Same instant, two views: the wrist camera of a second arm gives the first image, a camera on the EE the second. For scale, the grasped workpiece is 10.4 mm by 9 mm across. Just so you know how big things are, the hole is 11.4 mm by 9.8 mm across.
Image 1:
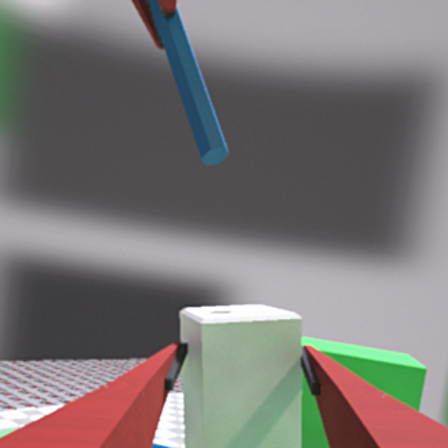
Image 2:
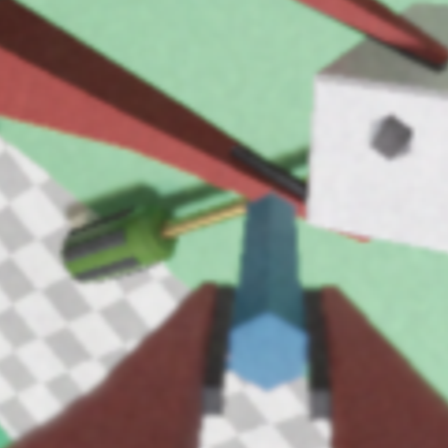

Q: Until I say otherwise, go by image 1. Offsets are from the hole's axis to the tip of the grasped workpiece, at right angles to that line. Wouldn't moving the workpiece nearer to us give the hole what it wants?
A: No
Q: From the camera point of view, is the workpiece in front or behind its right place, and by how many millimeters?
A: In front, 4.3 mm
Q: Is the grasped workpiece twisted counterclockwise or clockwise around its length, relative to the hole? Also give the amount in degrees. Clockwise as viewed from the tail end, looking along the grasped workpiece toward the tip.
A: 3° counterclockwise
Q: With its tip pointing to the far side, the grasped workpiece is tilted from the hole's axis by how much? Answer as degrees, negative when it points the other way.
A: -20
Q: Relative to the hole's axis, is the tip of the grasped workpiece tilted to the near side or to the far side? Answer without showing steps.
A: Near side
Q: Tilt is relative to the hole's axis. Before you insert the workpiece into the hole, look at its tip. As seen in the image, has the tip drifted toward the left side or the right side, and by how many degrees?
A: The right side, 16 degrees
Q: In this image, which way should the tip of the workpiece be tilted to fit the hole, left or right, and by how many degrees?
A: Left, 16 degrees
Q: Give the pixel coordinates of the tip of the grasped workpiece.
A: (215, 156)
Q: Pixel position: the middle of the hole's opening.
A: (220, 312)
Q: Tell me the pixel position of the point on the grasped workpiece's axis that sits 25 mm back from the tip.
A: (194, 96)
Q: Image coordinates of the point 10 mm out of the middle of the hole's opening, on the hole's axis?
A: (219, 285)
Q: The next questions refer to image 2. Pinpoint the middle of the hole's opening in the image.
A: (390, 137)
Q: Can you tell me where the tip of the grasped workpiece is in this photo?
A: (270, 219)
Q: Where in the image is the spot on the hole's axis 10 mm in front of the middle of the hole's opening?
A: (374, 152)
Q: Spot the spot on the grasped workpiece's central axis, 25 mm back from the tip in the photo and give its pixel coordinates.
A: (269, 253)
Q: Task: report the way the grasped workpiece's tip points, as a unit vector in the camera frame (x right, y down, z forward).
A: [0.11, -0.23, 0.97]
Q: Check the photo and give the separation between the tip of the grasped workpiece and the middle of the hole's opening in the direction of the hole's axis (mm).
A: 54.4
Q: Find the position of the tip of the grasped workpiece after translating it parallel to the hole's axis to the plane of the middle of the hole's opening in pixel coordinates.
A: (372, 127)
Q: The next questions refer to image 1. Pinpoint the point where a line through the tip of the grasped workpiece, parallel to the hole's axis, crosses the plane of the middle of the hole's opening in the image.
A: (218, 313)
